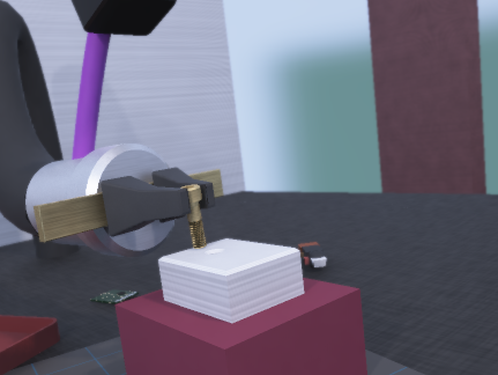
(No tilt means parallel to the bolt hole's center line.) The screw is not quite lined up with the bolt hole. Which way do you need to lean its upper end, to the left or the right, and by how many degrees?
To the right, 3°
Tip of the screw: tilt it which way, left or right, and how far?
3° to the left
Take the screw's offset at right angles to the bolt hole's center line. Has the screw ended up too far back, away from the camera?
Yes
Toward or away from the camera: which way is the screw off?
Away from the camera
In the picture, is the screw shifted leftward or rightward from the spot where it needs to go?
It's shifted leftward.
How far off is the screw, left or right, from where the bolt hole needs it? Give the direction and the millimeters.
7.8 mm left
